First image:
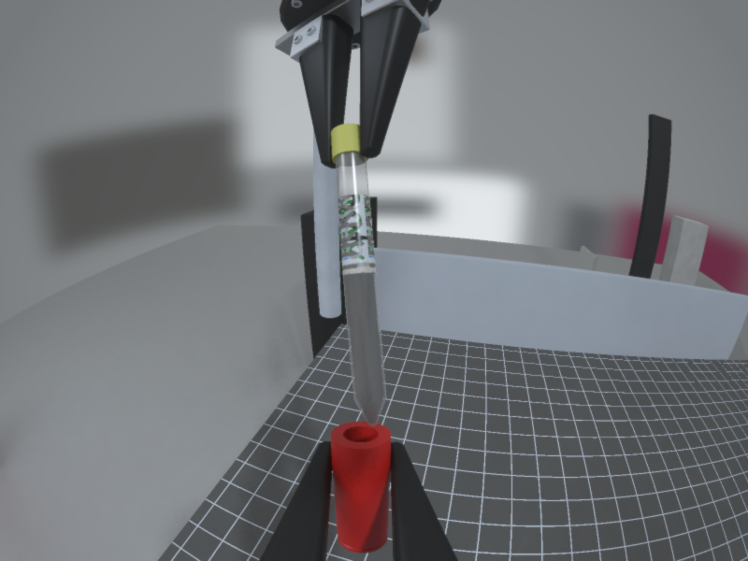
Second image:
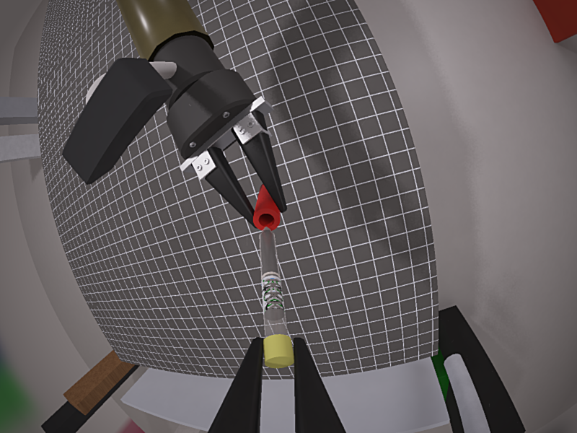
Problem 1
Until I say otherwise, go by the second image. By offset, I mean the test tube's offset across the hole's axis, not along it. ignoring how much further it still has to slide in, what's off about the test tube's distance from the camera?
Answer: it's too far
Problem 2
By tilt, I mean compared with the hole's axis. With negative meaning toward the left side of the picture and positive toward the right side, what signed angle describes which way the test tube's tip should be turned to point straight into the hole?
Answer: +6.4°
